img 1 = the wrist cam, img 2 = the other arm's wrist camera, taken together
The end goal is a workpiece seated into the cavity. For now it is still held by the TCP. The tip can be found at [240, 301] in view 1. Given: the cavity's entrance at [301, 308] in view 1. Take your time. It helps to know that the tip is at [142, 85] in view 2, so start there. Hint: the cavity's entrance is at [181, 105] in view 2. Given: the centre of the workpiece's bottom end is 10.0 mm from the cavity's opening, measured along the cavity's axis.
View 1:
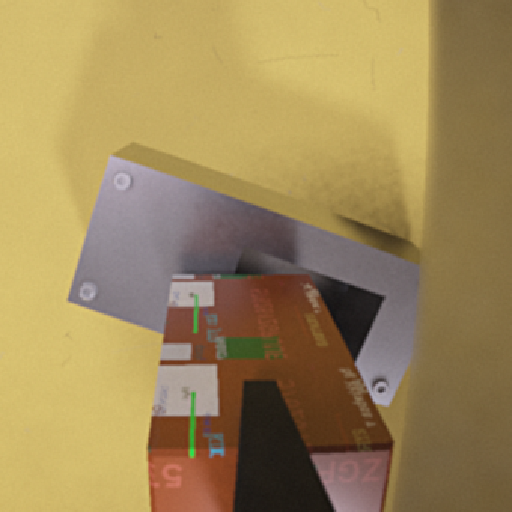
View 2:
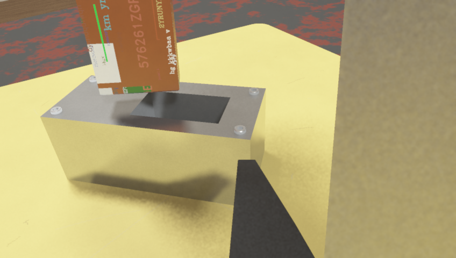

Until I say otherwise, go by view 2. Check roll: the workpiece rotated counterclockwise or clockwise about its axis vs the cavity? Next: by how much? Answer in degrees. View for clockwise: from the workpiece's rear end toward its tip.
counterclockwise, 19 degrees
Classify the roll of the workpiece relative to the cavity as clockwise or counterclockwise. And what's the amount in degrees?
counterclockwise, 19 degrees
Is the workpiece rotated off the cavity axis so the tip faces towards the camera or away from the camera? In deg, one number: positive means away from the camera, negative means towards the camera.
+1
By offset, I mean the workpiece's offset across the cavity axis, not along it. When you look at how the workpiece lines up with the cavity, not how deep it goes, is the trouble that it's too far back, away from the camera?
Yes
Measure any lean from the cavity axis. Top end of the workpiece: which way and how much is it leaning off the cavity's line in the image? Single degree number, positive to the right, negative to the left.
2°
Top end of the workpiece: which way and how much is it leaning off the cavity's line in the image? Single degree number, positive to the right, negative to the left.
2°
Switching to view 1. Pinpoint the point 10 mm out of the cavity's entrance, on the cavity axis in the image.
[305, 321]
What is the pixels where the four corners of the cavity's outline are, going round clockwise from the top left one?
[244, 246], [385, 296], [354, 366], [216, 321]
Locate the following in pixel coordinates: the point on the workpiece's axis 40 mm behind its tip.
[250, 364]
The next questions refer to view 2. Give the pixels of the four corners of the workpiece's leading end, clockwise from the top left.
[108, 81], [178, 77], [177, 90], [102, 95]
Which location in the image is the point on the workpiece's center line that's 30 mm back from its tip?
[131, 24]
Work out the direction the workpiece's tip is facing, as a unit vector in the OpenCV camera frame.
[0.01, 0.81, 0.58]
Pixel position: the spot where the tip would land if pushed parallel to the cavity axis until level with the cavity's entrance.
[145, 103]
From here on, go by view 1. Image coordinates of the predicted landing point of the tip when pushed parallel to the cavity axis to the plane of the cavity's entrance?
[240, 290]
